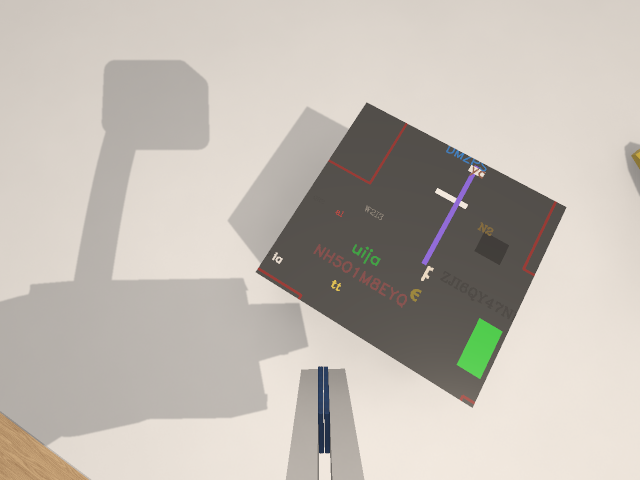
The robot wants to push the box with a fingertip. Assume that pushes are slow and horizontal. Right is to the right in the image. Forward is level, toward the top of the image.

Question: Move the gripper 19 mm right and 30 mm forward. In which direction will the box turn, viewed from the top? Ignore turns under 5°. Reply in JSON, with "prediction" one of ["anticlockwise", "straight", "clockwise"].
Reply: {"prediction": "straight"}

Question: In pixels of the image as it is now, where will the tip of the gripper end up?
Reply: (372, 300)

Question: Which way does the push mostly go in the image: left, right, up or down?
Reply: up

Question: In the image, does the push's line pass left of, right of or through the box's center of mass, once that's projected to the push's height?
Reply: Through it
